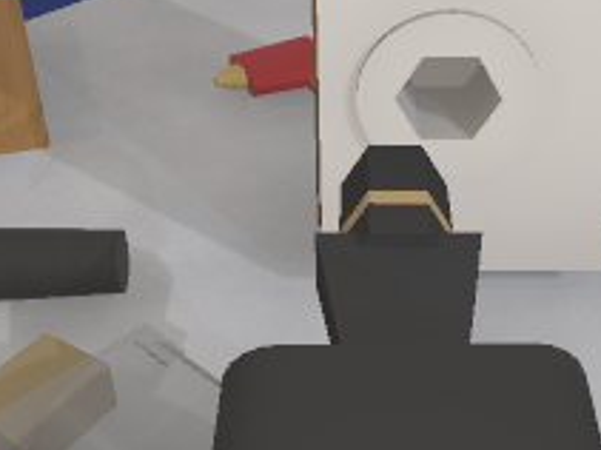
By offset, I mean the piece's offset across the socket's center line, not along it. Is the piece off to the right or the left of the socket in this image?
The left
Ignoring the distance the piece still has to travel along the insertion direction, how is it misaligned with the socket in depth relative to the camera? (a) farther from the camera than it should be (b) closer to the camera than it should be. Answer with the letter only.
b
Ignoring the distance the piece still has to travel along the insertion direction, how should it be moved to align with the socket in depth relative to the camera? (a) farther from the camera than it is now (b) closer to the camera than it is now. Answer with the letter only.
a
